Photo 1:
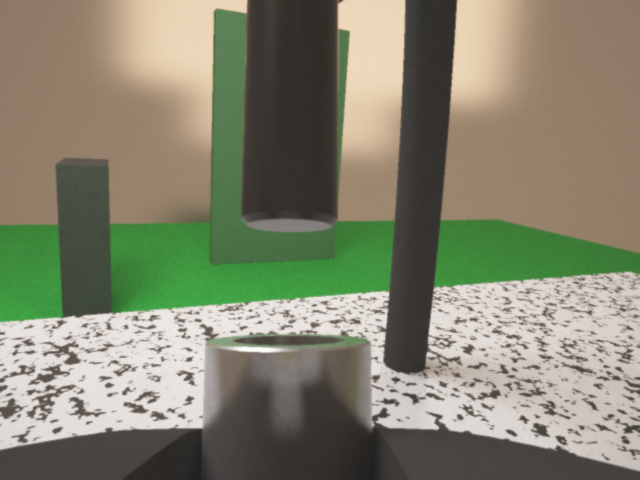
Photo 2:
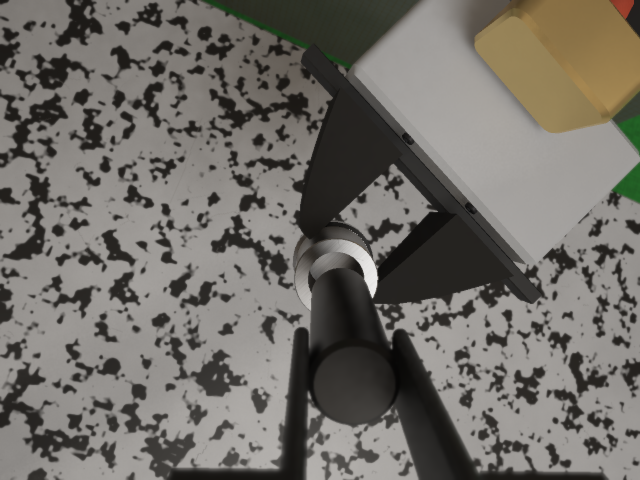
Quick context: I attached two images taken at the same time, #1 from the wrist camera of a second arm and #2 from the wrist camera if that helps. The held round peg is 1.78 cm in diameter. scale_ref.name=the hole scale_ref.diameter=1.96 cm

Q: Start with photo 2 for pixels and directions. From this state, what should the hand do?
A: It's lined up and straight, so guide it straight in.
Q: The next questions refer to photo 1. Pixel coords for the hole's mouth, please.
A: [288, 339]
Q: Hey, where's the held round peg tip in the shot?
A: [289, 226]
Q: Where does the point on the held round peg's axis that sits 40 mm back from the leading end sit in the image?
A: [292, 22]
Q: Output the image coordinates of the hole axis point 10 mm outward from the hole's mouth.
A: [289, 283]
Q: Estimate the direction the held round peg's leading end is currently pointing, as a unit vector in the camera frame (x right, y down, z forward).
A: [-0.01, 0.99, -0.13]
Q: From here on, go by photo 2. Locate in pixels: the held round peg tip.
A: [340, 295]
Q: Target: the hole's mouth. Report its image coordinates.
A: [336, 279]
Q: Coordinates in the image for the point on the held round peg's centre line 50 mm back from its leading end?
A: [350, 359]
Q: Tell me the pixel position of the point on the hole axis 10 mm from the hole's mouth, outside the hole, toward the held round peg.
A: [337, 287]
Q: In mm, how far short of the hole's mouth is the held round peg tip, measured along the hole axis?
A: 20.5 mm
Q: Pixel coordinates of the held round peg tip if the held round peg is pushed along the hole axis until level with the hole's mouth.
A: [337, 278]
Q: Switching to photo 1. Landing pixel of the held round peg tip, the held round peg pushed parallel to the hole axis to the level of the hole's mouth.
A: [288, 340]
